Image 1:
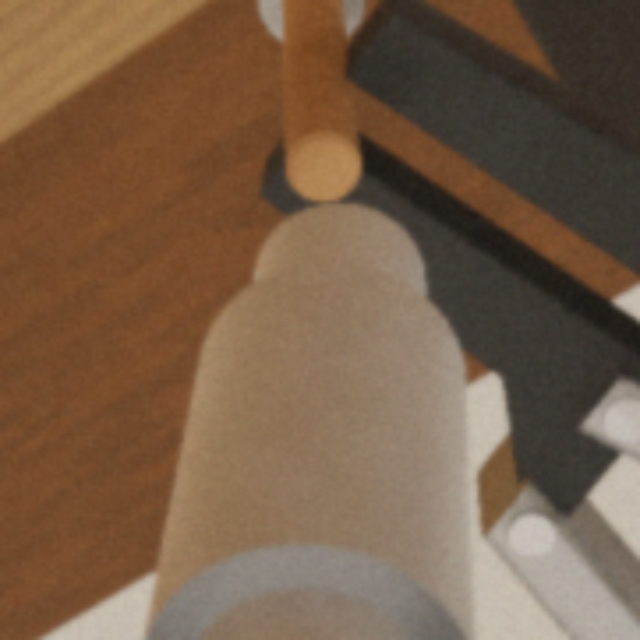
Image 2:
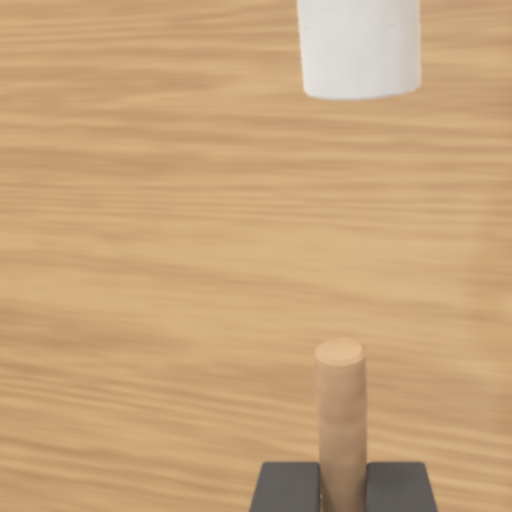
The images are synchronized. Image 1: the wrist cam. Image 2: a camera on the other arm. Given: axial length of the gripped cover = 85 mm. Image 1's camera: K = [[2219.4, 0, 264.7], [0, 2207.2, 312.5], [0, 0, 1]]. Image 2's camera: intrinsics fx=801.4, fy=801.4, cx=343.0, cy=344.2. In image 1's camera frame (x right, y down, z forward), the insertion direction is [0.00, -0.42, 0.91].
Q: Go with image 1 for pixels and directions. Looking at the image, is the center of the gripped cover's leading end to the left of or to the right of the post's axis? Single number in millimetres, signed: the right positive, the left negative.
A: +0.6
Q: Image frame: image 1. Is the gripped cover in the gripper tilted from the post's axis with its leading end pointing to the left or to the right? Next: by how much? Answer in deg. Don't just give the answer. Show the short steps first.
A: Leading end at (340, 279)
30 mm back along its center line: (323, 488)
If it were straight, that would be at (355, 485)
The difference has a component of 32.8 px to the left
At about 17.01 px/mm, that's 32.8 / 17.01 = 1.9 mm
Its rear end leans asin(1.9 / 30) = 4° that way, so its leading end points to the right
Answer: Right, 4°
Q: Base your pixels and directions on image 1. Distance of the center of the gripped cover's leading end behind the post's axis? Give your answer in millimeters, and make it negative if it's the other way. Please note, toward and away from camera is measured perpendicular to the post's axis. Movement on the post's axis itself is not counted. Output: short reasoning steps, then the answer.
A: Image 1: leading end at (340, 279), post at (323, 169)
Image 2: leading end at (362, 89), post at (340, 348)
Let g be the gap along the axis, d the offset away from image 1's camera, and s the offset to the right in image 1
s ≈ 0.6 mm
In image 1 it looks 8.0 mm out along the axis: 0.36 g + 0.93 d = 8.0
In image 2 it looks 26.9 mm out along the axis: 0.86 g - 0.31 d - 0.4 s = 26.9
Solving: g = 30.4 mm, d = -3.2 mm
Answer: -3.2
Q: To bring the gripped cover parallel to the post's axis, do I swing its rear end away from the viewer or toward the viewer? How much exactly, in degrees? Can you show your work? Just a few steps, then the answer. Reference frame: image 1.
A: If it were straight, the gripped cover would be seen about 24° from end-on
It's seen about 24° from end-on
Its rear end leans 24 - 24 = 0°
Answer: 0°
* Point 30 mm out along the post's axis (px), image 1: (333, 318)
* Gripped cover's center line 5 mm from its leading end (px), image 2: (359, 38)
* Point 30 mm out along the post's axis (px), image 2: (334, 96)
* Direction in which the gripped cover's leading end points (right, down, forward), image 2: [0.06, 0.89, 0.46]
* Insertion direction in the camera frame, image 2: [0.02, 0.86, 0.50]
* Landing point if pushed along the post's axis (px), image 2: (364, 341)
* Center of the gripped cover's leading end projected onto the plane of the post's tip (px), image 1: (328, 132)
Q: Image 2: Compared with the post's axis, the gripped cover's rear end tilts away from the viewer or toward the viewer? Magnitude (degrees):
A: Away, 3°
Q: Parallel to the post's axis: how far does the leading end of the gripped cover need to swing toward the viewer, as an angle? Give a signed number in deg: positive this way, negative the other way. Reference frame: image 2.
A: -3
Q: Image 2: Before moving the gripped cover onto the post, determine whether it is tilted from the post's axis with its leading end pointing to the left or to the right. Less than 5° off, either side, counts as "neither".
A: neither
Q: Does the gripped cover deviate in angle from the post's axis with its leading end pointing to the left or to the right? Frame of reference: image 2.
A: Right
